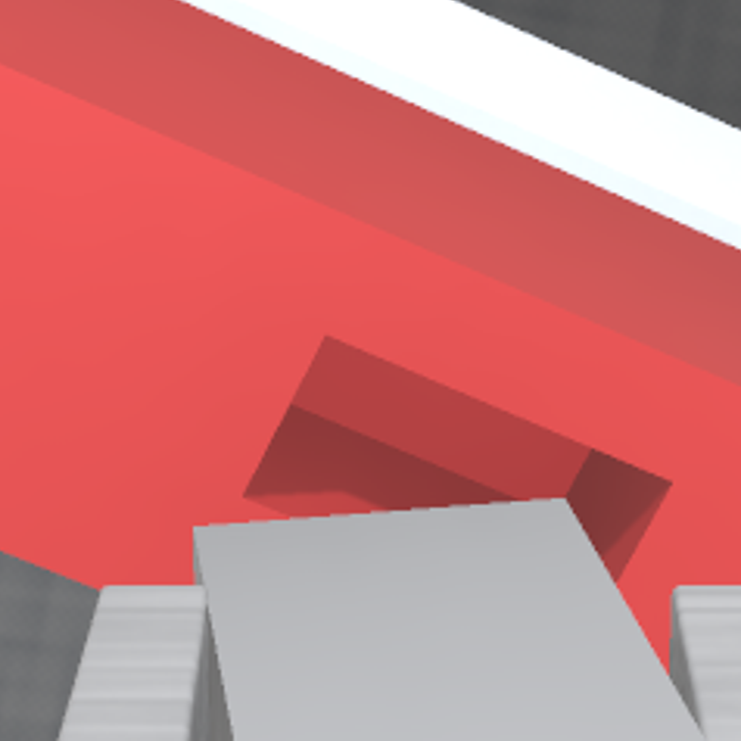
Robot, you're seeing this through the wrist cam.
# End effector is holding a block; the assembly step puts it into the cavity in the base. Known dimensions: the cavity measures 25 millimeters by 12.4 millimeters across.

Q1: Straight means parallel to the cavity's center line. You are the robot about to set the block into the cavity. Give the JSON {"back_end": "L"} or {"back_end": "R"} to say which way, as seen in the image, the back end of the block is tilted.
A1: {"back_end": "R"}
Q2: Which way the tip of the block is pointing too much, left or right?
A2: It points too much to the left.
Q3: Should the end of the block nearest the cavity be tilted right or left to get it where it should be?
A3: right
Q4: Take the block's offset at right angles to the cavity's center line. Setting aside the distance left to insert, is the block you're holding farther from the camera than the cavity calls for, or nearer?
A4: Farther
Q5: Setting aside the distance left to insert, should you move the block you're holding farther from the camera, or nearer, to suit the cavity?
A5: Nearer
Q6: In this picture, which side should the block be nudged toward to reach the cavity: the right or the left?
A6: It should be nudged toward the right.
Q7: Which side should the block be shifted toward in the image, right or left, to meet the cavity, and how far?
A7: Right, 5.7 mm
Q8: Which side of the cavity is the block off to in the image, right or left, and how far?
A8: Left, 5.7 mm
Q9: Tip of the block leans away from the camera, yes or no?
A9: Yes
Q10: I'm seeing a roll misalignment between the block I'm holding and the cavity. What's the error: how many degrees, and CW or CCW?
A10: 26° CCW
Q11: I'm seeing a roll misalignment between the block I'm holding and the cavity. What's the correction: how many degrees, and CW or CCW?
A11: 26° CW
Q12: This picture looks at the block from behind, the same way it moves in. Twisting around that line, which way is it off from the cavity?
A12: Counterclockwise.
